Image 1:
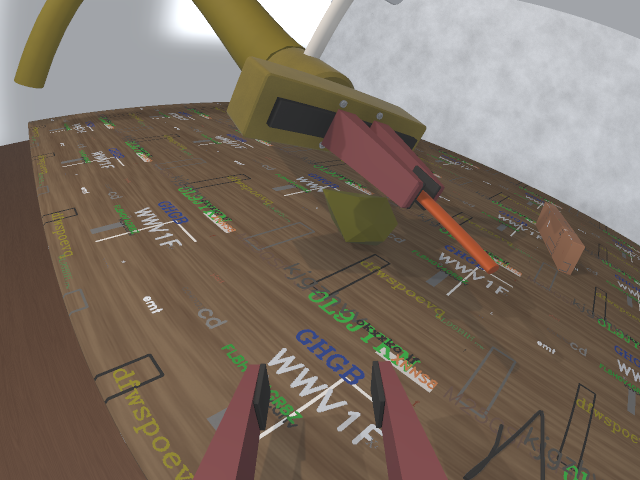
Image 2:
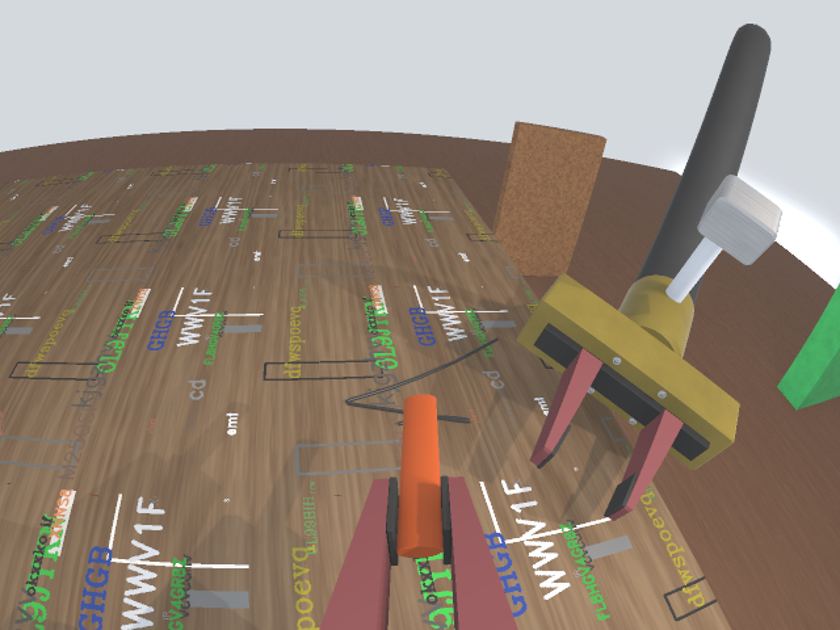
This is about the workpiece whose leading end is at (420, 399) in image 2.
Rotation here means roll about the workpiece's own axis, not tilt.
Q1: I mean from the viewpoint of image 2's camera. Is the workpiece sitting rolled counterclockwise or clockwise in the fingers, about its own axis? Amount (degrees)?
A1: counterclockwise, 4°
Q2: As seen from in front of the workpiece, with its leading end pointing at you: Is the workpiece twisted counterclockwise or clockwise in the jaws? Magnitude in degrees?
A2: clockwise, 4°
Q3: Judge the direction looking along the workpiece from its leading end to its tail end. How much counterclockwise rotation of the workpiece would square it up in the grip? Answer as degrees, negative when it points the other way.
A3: 4
